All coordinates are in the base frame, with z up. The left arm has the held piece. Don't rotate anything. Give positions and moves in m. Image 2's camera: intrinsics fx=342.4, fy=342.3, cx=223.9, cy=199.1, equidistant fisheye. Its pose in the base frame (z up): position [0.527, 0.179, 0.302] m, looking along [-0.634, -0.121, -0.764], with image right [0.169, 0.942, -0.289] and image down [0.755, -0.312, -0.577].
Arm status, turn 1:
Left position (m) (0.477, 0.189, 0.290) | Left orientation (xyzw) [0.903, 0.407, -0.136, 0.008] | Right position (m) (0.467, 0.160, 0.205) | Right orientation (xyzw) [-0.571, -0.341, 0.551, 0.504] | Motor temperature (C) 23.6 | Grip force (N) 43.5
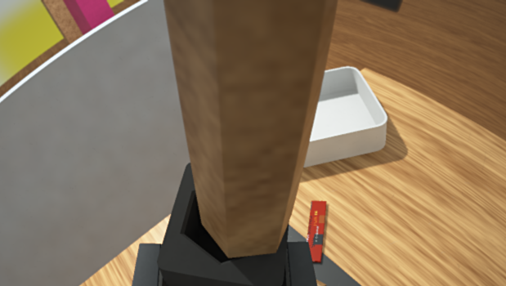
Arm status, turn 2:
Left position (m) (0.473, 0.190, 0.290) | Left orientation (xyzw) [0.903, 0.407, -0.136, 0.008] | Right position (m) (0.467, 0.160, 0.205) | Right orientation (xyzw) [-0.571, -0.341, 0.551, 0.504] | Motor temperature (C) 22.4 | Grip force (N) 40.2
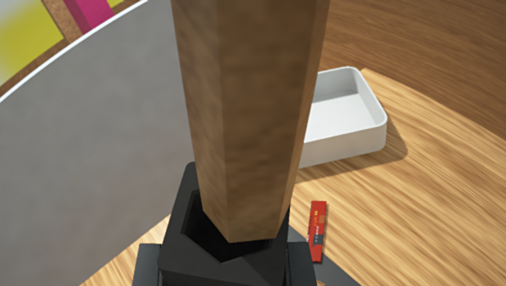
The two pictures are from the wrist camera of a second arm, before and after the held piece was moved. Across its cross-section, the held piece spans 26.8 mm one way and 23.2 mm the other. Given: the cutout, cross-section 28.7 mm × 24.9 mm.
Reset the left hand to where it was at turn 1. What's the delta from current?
(0.004, -0.001, 0.000)
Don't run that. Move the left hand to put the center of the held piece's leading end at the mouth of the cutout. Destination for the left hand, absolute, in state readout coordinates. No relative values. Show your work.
Now at (0.473, 0.190, 0.290)
Move by (0.003, -0.006, 0.000)
x: 0.473 + 0.003 = 0.476
y: 0.190 - 0.006 = 0.184
z: 0.290 + 0.000 = 0.290
So: (0.476, 0.184, 0.290)
